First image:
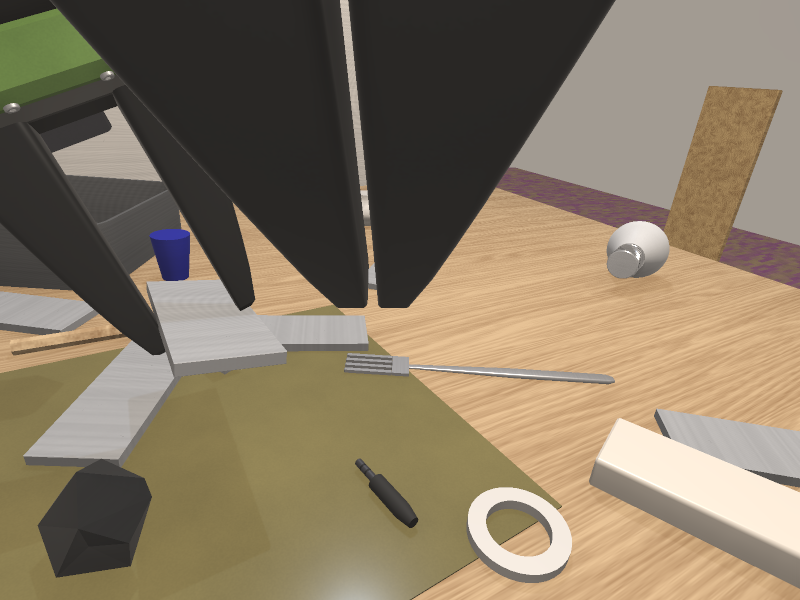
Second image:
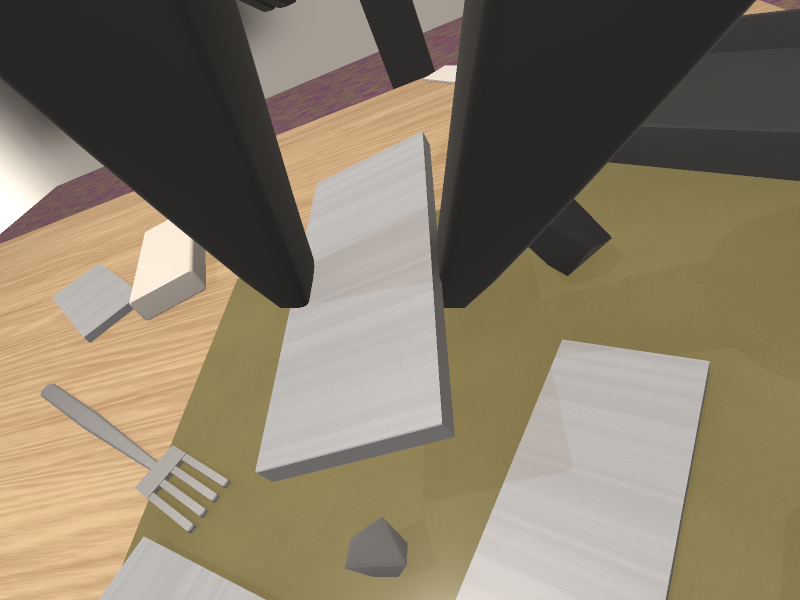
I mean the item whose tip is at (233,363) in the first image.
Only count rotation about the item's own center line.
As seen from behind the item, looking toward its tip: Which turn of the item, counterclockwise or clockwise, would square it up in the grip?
clockwise
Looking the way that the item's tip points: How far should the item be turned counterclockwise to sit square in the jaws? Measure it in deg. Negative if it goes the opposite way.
-28
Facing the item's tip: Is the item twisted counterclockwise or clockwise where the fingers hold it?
clockwise
